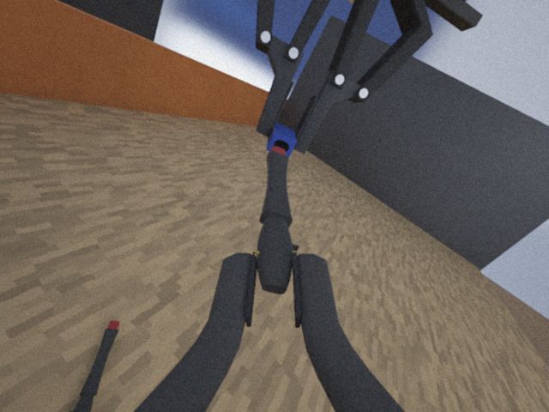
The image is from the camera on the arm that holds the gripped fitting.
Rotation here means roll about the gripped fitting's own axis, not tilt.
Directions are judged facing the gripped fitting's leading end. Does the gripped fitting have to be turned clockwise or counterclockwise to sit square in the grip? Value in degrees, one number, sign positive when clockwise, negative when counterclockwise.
+21

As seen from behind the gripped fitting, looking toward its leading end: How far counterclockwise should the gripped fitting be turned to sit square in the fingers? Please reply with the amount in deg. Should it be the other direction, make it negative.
+21

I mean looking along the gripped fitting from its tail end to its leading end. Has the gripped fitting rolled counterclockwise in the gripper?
no
